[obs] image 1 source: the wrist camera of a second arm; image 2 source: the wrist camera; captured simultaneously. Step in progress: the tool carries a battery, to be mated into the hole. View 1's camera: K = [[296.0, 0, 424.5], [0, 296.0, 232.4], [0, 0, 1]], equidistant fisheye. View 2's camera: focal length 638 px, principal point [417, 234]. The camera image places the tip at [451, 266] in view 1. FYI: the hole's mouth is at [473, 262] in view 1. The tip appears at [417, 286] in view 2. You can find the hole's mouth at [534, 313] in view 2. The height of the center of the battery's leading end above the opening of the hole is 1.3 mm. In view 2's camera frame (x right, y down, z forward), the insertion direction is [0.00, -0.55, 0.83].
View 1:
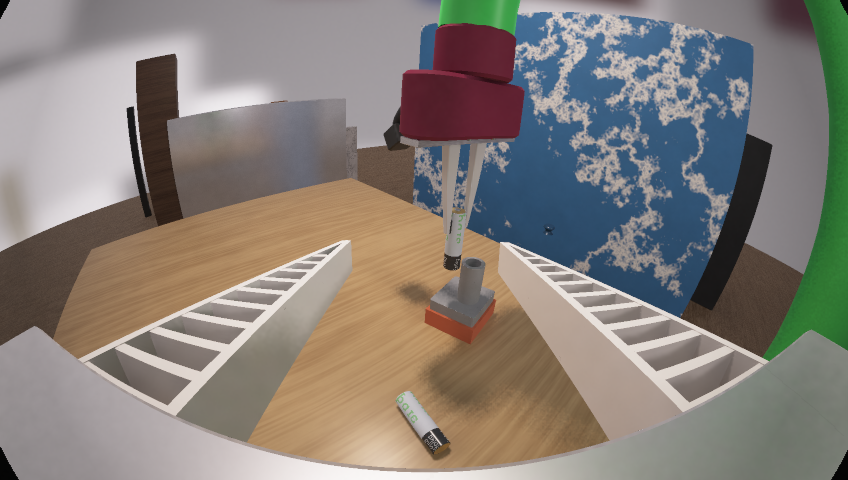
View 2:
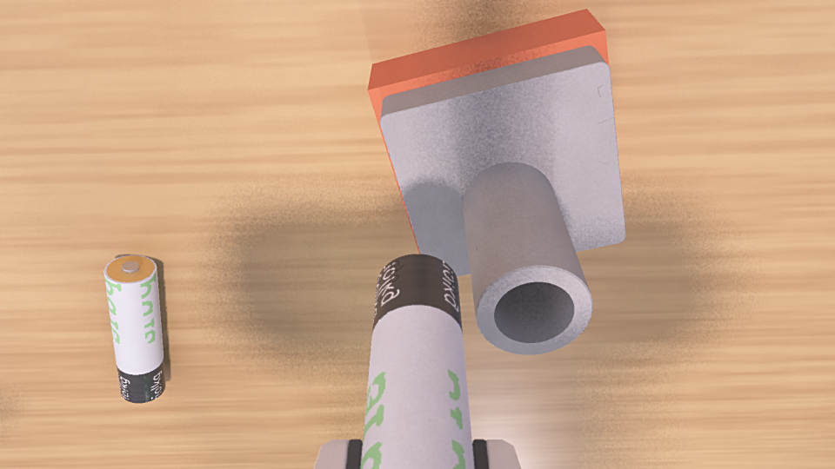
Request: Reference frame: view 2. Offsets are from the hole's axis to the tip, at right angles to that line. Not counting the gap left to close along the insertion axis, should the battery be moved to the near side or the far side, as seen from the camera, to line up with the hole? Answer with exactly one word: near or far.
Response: far

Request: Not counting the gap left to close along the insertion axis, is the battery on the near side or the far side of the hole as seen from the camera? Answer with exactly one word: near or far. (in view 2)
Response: near

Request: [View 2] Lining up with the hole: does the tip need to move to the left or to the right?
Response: Right
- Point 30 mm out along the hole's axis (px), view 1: [477, 239]
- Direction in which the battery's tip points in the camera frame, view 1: [-0.05, 0.90, 0.44]
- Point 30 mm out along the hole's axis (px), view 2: [557, 414]
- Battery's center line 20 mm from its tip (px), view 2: [417, 348]
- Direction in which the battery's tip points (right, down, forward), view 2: [0.00, -0.55, 0.83]
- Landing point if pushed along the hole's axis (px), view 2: [417, 282]
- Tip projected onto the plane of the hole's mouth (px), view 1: [451, 267]

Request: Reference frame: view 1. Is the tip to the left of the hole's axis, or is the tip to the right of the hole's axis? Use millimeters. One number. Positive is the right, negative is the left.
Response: -24
